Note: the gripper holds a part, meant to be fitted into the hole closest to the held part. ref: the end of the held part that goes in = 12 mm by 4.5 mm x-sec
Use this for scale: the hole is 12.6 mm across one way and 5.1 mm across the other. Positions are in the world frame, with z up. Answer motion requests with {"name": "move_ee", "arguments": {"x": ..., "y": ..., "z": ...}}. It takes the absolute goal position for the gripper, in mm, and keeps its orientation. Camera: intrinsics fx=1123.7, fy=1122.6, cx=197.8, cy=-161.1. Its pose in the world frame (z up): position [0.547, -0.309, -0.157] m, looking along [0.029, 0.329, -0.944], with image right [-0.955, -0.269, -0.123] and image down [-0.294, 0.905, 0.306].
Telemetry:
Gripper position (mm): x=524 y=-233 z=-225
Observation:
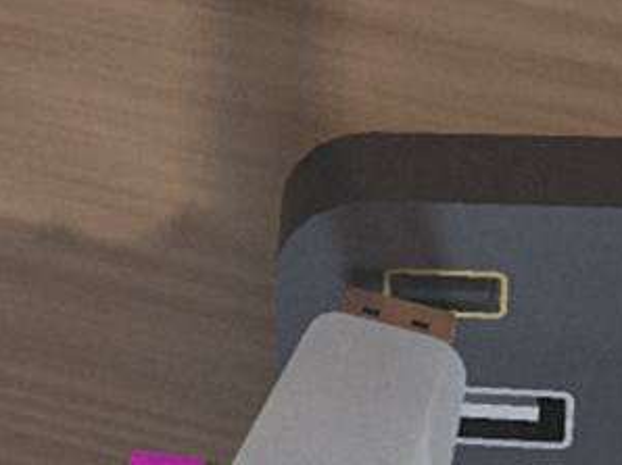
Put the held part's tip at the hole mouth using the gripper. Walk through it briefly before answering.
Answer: Now at x=524 y=-233 z=-225
Move by x=-5 y=-3 z=-3
x: 524 - 5 = 519
y: -233 - 3 = -236
z: -225 - 3 = -228
=> {"name": "move_ee", "arguments": {"x": 519, "y": -236, "z": -228}}
